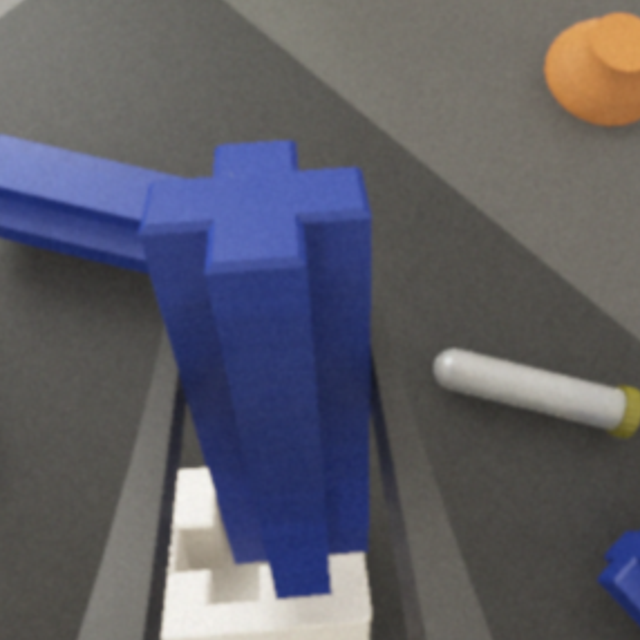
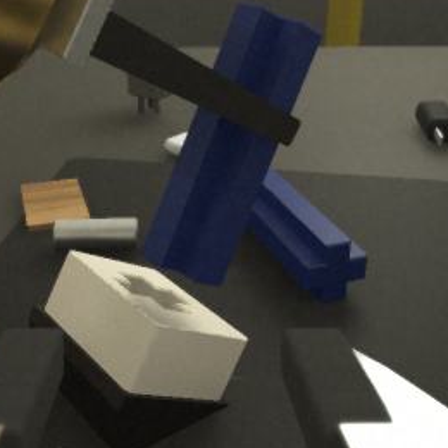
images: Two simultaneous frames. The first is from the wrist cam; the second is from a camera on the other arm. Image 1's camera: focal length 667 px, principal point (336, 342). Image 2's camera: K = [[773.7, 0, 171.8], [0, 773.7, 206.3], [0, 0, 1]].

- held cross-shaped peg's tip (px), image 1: (300, 536)
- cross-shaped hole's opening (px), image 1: (235, 544)
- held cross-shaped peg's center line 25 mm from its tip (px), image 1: (293, 482)
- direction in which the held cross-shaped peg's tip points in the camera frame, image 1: [0.03, 0.71, 0.71]
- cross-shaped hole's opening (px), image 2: (153, 291)
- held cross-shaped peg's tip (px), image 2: (180, 269)
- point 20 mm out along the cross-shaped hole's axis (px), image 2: (173, 248)
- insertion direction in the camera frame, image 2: [-0.40, 0.91, 0.12]
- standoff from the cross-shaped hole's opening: 17.3 mm
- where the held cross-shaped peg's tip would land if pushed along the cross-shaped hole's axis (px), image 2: (163, 309)
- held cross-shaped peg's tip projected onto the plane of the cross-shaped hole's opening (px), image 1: (302, 569)

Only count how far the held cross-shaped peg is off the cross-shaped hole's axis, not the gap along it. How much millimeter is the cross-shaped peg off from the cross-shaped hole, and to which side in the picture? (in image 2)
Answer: 6.3 mm to the right

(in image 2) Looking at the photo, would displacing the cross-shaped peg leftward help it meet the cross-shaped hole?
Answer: Yes

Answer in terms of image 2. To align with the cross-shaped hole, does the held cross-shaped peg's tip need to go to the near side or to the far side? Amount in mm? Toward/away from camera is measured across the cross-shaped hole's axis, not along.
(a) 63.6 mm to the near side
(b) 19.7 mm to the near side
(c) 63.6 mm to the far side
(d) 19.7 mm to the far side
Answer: d

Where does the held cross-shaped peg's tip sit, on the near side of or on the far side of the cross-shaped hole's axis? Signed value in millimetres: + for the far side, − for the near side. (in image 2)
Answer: -19.7

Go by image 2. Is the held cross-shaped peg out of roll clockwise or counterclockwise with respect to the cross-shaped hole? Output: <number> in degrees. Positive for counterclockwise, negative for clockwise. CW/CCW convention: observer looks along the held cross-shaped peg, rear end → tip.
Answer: -0.2

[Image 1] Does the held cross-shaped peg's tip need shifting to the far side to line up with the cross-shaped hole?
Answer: yes
